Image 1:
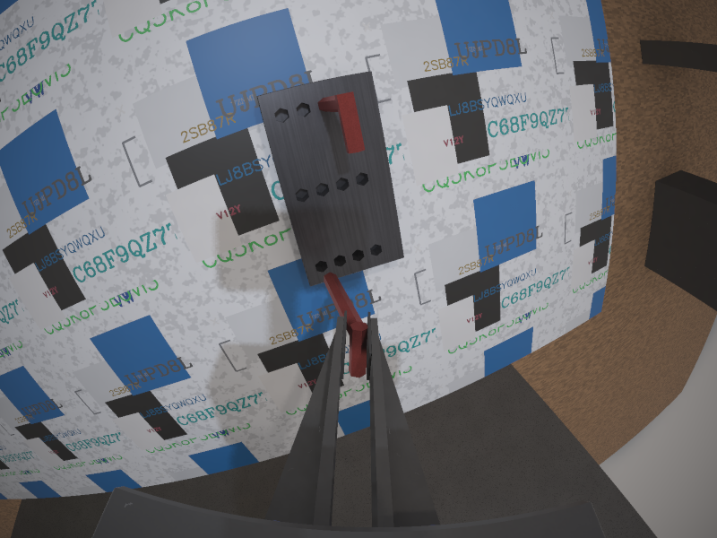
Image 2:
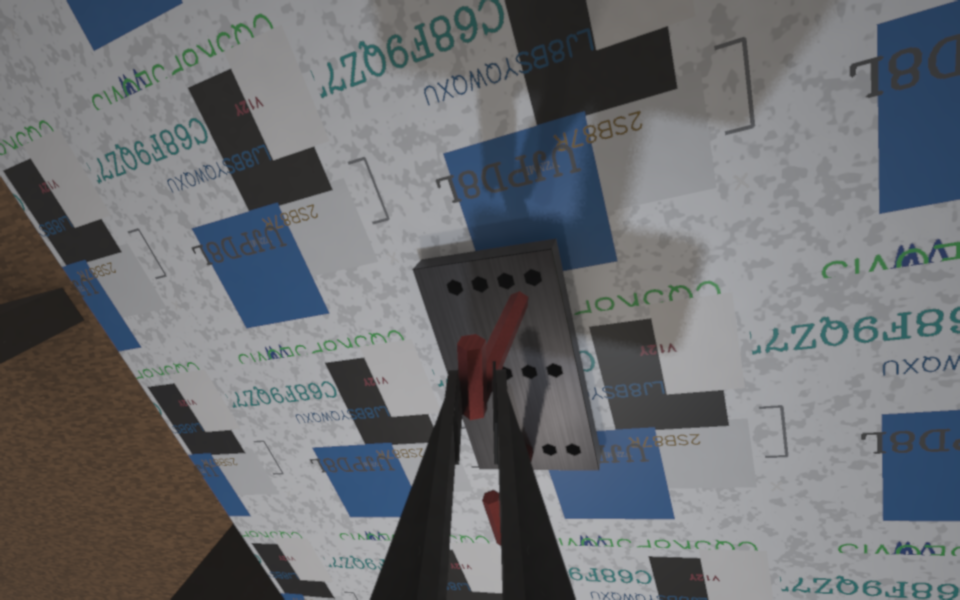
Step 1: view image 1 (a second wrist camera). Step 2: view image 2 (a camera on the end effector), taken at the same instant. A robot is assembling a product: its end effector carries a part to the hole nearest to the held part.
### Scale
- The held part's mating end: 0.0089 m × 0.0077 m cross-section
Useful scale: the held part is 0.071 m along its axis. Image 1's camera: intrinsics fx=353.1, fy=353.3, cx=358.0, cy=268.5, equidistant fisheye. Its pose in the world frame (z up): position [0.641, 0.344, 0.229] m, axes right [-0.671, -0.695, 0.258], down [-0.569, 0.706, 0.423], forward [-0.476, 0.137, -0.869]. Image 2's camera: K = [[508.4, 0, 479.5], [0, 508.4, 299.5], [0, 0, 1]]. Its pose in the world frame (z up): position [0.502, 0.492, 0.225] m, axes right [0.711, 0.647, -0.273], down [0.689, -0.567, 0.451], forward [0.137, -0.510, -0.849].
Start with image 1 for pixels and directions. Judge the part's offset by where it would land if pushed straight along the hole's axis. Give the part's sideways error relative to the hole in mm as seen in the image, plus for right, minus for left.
+2.2 mm

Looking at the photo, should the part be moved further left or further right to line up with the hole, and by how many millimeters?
Further left, 2.2 mm

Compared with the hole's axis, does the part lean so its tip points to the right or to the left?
left

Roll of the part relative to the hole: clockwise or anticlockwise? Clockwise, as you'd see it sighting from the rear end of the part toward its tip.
clockwise

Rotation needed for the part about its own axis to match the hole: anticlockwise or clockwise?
anticlockwise

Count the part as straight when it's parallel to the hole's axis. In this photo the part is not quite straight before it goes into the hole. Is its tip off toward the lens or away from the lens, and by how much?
Away from the lens, 2.5°
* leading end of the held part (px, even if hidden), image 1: (329, 278)
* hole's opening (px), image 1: (321, 266)
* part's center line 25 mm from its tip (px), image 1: (338, 295)
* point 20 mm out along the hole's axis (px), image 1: (326, 279)
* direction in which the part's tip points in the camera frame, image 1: [-0.28, -0.37, 0.89]
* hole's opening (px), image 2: (532, 277)
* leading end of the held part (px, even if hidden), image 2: (519, 299)
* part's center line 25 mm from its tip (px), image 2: (505, 331)
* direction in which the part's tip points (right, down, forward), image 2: [0.29, -0.49, 0.82]
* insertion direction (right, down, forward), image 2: [0.27, -0.45, 0.85]
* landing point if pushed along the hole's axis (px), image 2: (528, 279)
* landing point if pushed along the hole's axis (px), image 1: (324, 264)

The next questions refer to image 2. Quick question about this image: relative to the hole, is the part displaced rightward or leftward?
It's displaced leftward.

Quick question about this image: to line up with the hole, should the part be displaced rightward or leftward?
It should be displaced rightward.
